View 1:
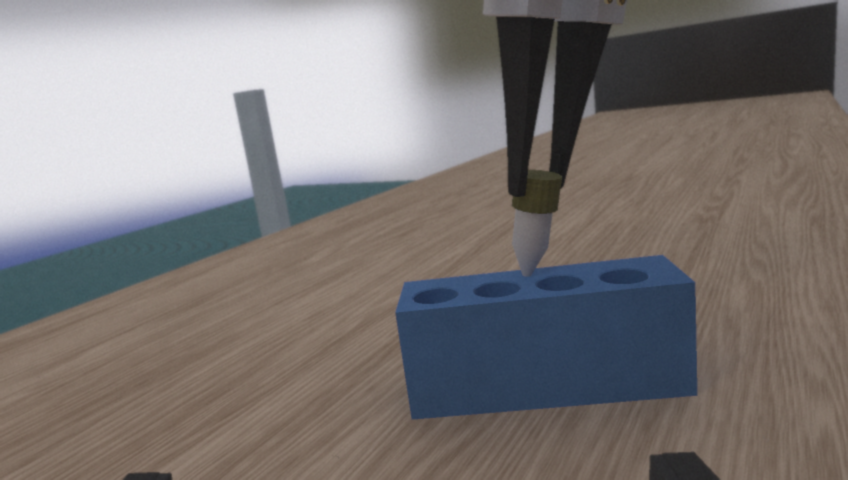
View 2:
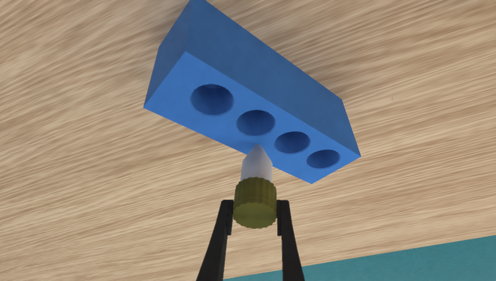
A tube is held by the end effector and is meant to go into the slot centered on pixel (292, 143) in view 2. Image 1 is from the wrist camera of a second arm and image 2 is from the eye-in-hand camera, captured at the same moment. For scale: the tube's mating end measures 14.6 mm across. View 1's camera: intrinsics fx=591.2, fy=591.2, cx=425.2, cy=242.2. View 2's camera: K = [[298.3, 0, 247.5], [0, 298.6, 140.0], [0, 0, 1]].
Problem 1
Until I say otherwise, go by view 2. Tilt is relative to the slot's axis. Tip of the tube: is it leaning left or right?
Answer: Right.

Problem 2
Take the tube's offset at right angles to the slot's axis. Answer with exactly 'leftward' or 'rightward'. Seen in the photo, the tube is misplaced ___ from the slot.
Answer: leftward

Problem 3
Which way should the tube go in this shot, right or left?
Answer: It should go right.

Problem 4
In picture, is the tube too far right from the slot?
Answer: No

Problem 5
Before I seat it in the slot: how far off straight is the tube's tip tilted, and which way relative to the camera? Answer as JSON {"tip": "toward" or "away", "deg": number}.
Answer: {"tip": "away", "deg": 11}

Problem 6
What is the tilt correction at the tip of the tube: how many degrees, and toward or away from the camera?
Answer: 11° toward the camera

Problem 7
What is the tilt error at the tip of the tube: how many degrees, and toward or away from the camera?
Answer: 11° away from the camera
